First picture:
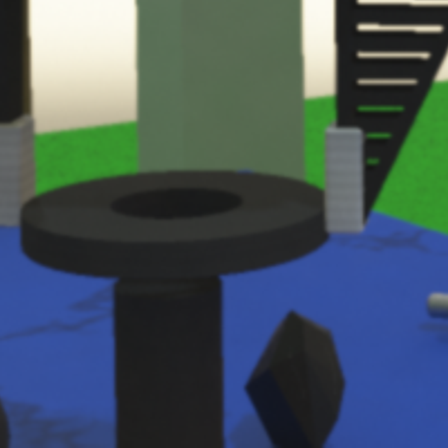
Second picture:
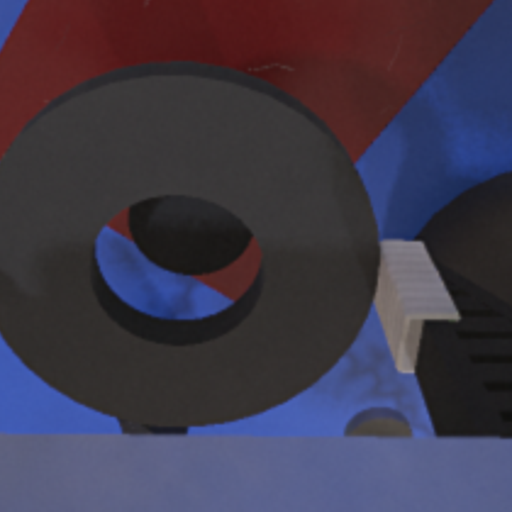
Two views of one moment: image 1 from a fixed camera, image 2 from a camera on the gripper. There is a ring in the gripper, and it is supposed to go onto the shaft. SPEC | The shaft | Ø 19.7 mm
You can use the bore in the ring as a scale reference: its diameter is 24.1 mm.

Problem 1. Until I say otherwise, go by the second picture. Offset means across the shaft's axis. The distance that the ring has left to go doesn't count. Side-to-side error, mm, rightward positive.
-1.6 mm

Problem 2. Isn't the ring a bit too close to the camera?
No

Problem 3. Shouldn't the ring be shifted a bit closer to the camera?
Yes
